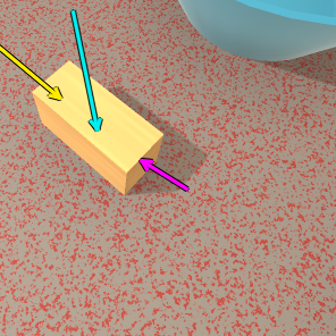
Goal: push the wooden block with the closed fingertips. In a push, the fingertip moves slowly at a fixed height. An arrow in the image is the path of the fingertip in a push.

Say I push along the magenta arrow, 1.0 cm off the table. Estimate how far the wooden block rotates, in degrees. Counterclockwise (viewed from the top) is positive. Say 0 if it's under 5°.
0
